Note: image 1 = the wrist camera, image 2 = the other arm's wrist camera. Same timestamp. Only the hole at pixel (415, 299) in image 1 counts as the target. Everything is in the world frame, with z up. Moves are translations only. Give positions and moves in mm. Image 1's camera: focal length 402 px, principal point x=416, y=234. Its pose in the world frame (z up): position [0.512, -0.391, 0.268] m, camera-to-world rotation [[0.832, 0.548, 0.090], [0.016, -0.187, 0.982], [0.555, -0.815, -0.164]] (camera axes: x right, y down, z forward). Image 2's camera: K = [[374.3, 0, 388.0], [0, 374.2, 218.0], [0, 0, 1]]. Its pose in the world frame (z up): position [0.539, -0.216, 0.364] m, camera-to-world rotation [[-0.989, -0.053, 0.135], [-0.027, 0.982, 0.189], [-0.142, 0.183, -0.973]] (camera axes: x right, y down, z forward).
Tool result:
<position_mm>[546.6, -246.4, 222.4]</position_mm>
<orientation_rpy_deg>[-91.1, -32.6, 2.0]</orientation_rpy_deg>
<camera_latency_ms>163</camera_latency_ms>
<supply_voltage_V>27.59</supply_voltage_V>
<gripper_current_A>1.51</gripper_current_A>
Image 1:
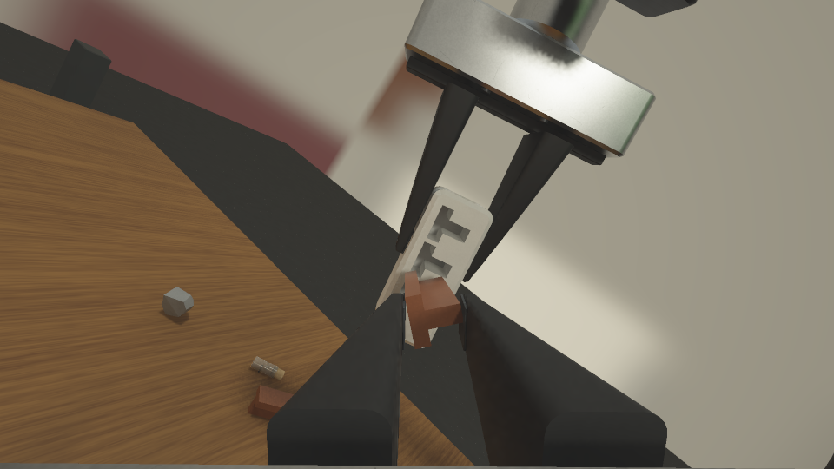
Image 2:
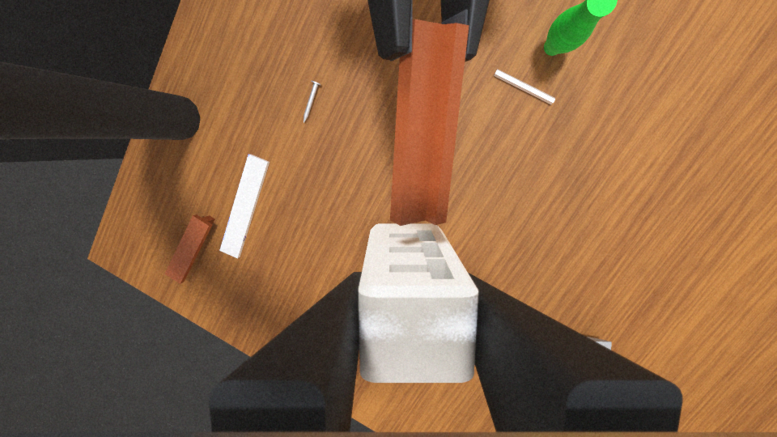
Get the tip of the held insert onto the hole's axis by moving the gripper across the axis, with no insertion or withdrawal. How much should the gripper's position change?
[1.7, -0.1, -12.0]
